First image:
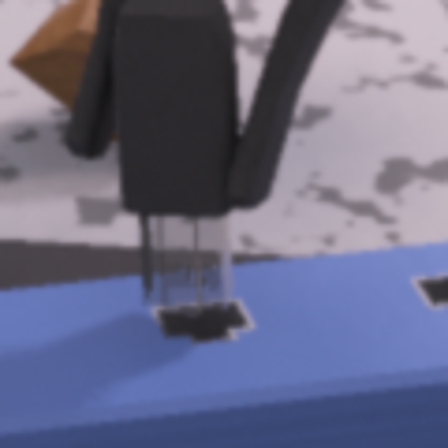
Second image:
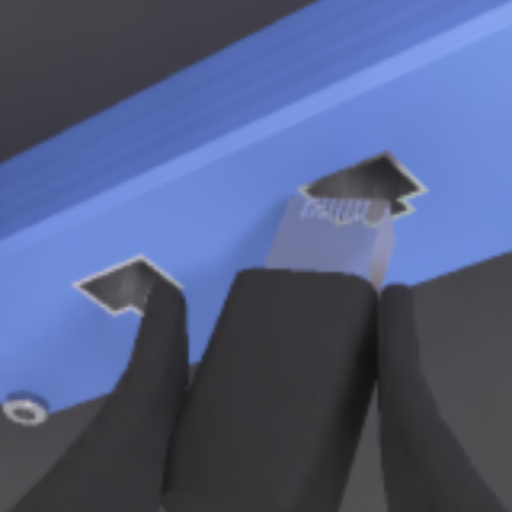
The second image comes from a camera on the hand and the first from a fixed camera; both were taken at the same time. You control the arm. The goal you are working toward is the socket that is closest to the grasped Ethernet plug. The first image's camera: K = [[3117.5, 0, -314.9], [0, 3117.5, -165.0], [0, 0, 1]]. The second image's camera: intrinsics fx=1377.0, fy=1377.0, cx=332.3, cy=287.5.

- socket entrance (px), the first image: (202,318)
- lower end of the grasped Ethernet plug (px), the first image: (188,299)
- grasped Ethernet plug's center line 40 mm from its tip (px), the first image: (173,34)
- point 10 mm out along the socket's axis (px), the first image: (204,258)
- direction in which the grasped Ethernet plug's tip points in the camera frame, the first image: [0.09, 0.97, 0.24]
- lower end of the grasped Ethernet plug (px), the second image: (343,217)
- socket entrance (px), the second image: (361,189)
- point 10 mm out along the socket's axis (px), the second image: (353,257)
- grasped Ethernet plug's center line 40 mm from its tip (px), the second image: (248,493)
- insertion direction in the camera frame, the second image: [0.11, -0.80, 0.58]
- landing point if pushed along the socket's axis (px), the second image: (347,195)
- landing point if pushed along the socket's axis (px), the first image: (188,320)
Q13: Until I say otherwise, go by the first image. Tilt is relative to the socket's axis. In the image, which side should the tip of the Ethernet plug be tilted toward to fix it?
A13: Left
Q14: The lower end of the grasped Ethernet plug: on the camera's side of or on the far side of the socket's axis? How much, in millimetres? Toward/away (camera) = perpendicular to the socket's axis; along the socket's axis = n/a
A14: camera's side, 0.6 mm
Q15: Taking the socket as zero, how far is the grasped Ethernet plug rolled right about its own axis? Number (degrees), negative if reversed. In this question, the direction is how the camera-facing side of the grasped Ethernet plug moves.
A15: -27
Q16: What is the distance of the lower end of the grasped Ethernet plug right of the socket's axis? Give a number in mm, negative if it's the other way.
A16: -2.1
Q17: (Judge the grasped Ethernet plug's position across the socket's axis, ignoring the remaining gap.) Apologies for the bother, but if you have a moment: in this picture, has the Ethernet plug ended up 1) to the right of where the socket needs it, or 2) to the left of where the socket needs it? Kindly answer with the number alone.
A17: 2
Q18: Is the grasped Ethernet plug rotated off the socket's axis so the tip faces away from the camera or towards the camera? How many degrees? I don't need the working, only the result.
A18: towards, 10°
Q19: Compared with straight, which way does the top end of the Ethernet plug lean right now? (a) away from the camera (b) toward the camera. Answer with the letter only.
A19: a
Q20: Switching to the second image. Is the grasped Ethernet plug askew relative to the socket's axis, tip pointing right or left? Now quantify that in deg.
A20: right, 8°
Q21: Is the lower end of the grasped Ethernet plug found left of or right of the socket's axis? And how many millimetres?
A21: left, 1.7 mm
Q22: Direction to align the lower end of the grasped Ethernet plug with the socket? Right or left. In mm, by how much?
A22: right, 1.7 mm
